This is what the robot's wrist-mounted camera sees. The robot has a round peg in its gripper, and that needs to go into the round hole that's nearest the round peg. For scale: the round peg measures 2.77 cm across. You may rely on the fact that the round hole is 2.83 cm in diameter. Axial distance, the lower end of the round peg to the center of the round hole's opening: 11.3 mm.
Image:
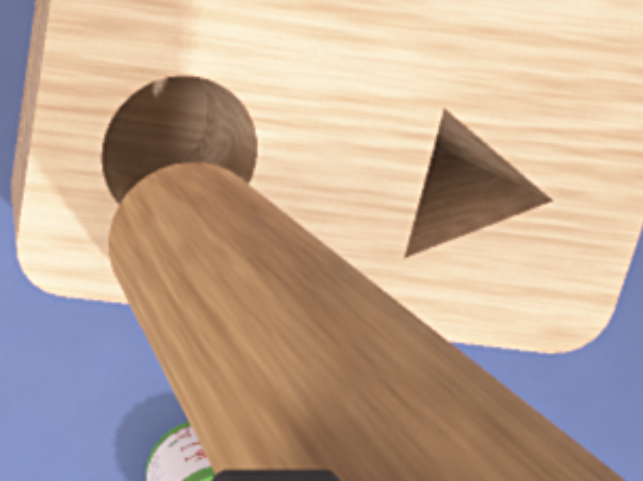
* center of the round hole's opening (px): (179, 154)
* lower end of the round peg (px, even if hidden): (185, 238)
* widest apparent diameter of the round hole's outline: 160 px
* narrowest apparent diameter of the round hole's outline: 150 px
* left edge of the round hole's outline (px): (101, 154)
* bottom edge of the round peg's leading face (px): (181, 302)
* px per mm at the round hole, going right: 5.5
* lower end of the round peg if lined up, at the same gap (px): (191, 167)
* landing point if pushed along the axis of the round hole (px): (174, 222)
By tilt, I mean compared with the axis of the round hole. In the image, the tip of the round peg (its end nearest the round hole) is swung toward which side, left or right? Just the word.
left
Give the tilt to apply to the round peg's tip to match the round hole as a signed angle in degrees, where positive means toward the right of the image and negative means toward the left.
+2°
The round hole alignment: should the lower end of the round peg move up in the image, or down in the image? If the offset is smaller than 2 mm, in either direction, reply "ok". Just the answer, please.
up
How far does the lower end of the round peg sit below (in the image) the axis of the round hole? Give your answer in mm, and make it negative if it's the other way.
12.6
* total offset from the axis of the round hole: 12.6 mm
